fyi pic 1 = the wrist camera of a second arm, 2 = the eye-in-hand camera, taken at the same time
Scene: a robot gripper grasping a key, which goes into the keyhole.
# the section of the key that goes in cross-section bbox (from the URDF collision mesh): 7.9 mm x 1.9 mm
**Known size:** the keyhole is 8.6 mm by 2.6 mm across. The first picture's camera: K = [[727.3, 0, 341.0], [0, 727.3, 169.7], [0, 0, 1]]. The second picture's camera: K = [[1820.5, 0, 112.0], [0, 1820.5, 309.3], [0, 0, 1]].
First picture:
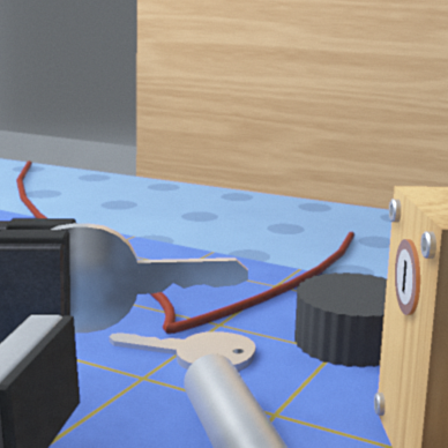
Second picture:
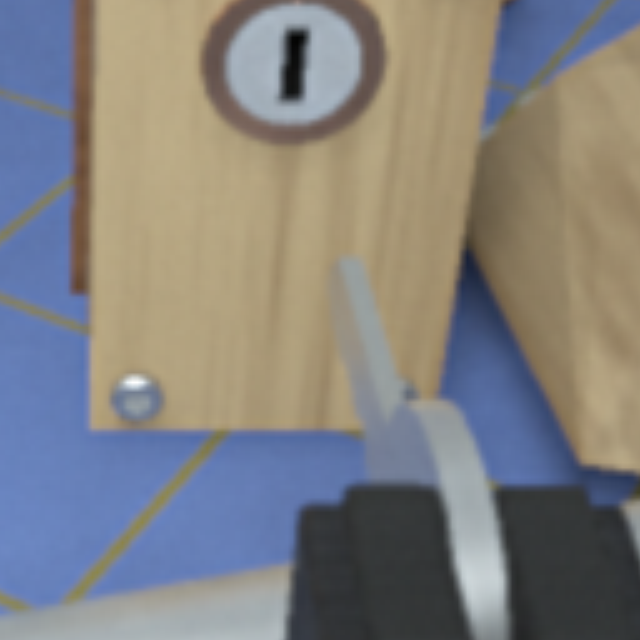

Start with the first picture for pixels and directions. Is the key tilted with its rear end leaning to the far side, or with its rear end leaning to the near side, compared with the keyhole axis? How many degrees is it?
2° to the near side
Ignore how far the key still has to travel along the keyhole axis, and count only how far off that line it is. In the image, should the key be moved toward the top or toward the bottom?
Bottom
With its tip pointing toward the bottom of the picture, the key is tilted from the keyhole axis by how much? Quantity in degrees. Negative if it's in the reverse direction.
-1
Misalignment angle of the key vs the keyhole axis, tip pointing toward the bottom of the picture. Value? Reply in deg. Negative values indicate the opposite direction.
-1
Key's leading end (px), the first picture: x=247, y=274
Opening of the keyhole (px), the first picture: x=404, y=276
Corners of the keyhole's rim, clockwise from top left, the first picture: x=404, y=259, x=407, y=262, x=404, y=294, x=401, y=290
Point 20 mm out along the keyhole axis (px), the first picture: x=327, y=277
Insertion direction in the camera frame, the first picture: [0.98, 0.02, 0.20]
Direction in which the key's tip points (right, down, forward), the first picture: [0.97, 0.01, 0.24]
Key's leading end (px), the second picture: x=339, y=276
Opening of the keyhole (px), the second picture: x=293, y=64
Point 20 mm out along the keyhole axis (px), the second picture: x=314, y=165
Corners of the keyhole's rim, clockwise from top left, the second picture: x=284, y=26, x=310, y=27, x=303, y=101, x=278, y=101
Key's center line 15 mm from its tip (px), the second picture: x=370, y=385
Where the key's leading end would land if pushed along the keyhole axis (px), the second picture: x=294, y=57
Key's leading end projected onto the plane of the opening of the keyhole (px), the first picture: x=404, y=273
